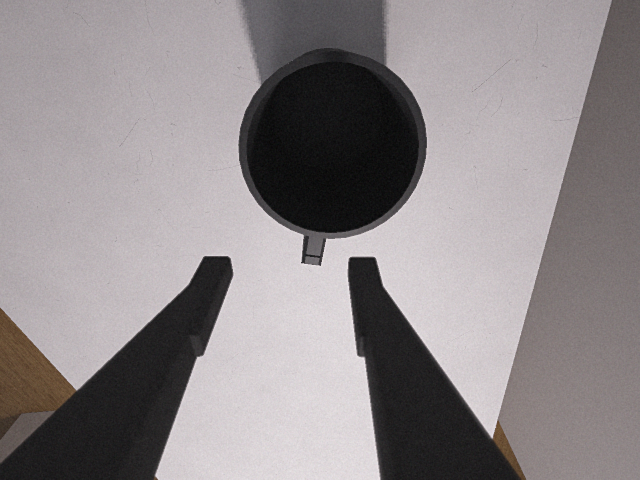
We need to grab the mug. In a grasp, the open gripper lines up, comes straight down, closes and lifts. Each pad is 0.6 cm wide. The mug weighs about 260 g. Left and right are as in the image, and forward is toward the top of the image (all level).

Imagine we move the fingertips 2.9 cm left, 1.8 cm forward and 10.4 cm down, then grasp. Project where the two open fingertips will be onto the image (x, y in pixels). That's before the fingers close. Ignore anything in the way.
(221, 137) and (288, 137)

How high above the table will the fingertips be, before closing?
4.7 cm

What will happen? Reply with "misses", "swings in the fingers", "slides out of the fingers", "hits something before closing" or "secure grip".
secure grip
